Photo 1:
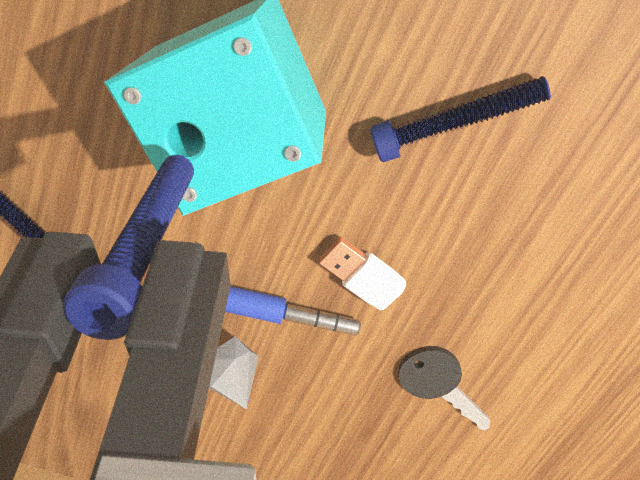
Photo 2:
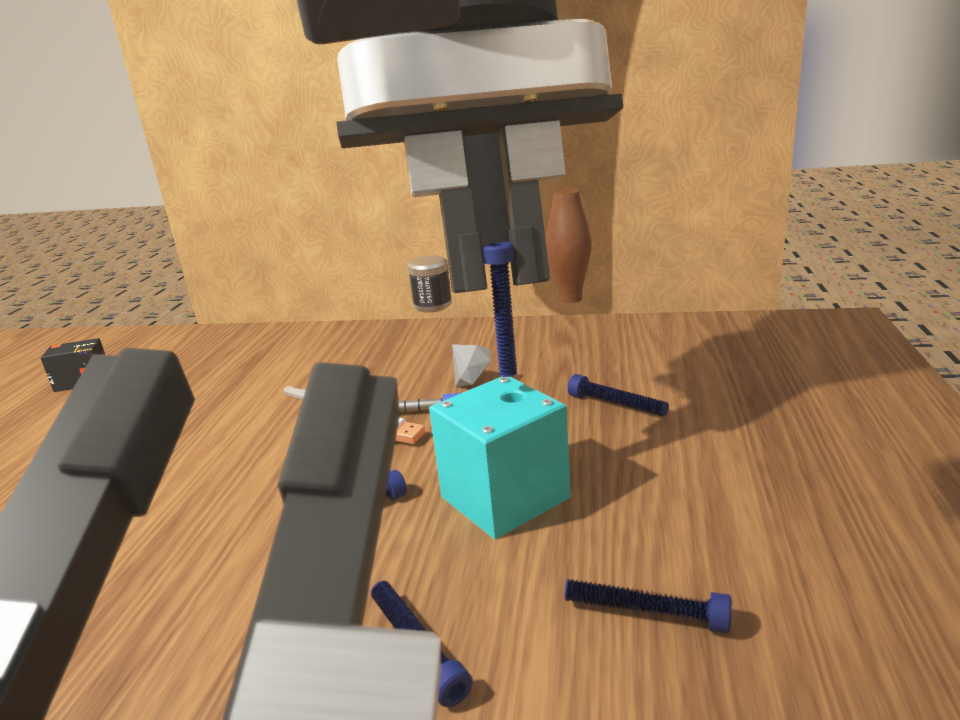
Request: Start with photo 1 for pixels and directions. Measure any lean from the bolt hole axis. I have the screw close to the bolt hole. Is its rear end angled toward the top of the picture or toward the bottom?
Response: Bottom
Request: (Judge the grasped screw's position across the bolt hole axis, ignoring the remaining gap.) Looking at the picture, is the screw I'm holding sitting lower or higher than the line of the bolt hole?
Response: lower
